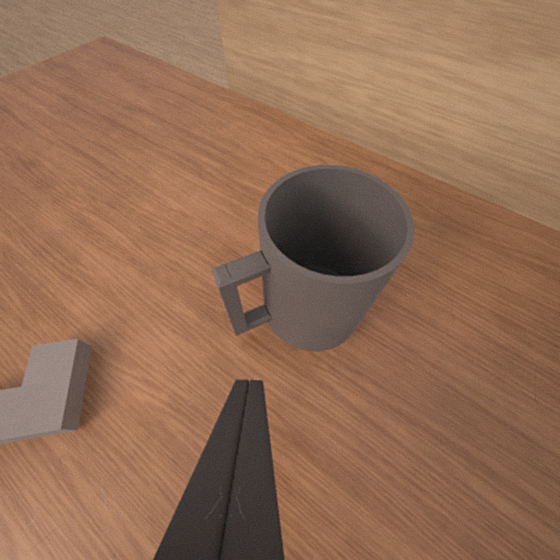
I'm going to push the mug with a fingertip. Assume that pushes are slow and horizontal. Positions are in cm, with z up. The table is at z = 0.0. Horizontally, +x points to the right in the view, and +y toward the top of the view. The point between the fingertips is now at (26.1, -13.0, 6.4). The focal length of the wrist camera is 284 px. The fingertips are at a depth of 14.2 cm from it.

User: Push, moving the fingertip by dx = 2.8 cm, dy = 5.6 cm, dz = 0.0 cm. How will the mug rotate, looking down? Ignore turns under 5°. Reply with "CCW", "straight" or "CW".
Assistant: straight

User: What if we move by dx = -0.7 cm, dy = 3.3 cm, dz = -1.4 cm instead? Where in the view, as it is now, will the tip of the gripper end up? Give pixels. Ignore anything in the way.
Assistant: (242, 331)

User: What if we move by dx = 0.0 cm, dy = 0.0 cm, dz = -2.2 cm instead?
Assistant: (252, 392)
